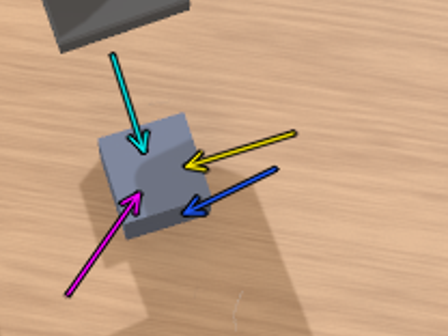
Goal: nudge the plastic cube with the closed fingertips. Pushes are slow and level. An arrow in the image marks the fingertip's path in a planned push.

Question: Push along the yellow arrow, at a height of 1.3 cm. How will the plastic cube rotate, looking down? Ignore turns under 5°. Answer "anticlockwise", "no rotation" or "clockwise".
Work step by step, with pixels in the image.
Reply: The push goes from (293, 133) to (186, 166).
In the image, it goes mostly left.
The center of mass is at (154, 177).
The push's line passes through the center of mass.
Pushing left, through the center of mass, slides it with almost no turn.
Answer: no rotation
